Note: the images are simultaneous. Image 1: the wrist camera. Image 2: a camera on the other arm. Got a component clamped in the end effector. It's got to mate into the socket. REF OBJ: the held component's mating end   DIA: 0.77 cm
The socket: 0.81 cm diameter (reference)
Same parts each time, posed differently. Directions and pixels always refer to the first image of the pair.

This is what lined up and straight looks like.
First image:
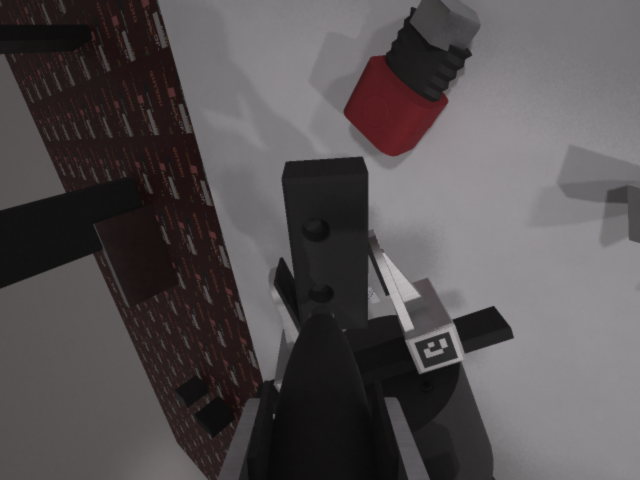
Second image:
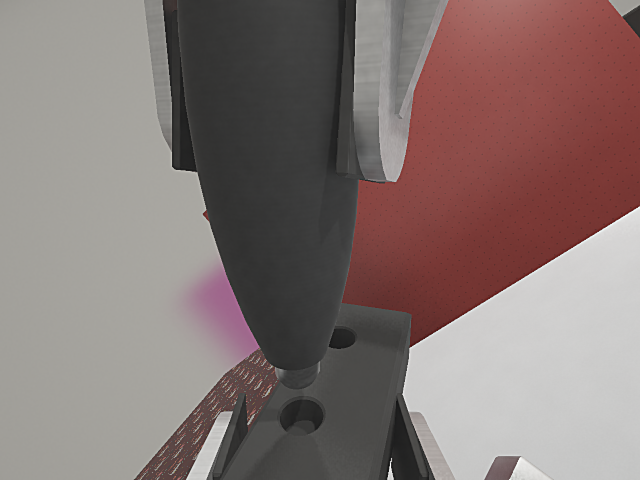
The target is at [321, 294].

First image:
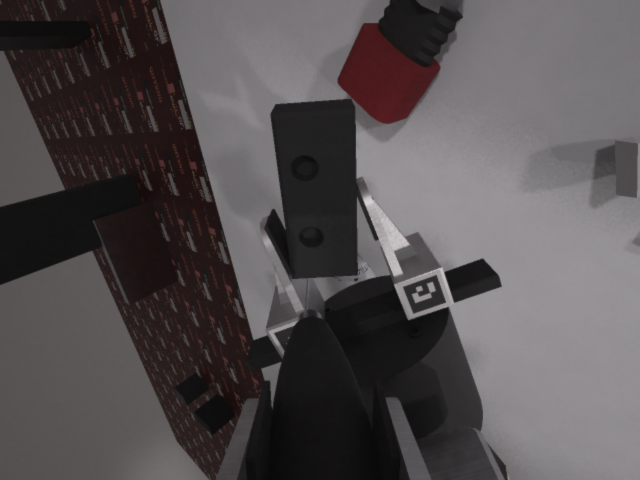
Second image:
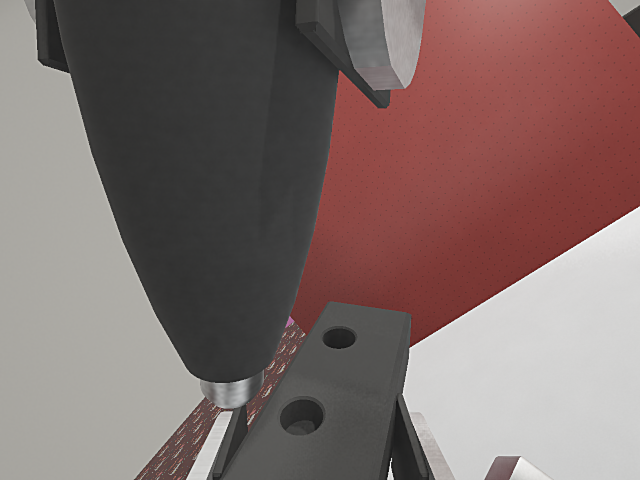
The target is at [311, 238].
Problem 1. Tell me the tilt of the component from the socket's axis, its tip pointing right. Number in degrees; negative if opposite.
-4.7

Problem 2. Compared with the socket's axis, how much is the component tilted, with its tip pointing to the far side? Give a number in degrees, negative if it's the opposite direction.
2.1

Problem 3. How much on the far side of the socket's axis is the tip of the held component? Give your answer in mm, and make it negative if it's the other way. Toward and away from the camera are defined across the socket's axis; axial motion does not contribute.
16

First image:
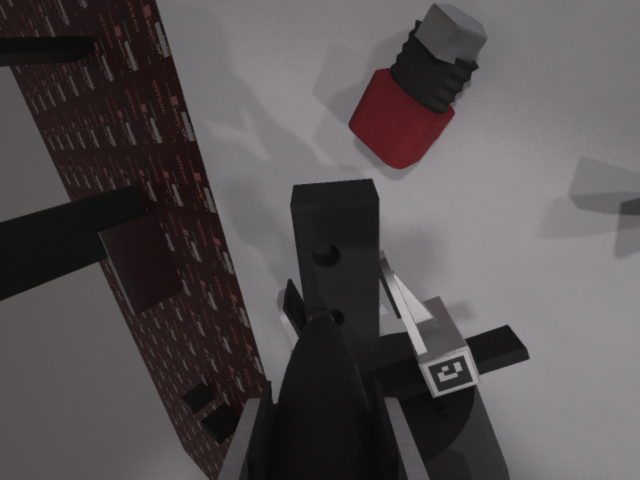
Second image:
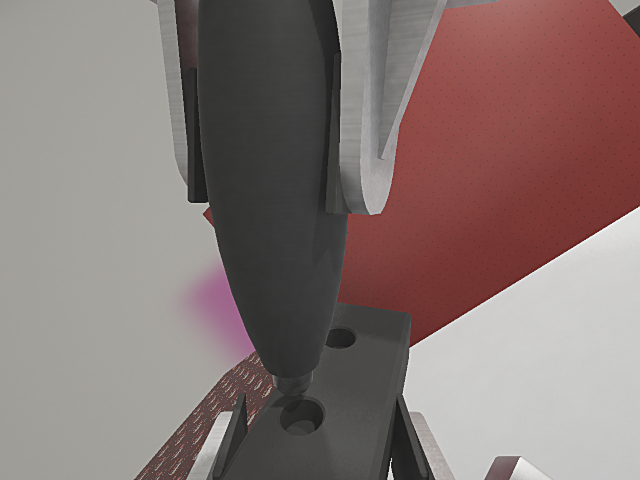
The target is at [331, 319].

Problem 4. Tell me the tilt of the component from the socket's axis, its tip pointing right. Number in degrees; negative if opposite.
0.0

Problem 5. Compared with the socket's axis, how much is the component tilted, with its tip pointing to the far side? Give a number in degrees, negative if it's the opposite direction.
2.1

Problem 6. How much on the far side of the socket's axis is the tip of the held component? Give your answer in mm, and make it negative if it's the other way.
-3
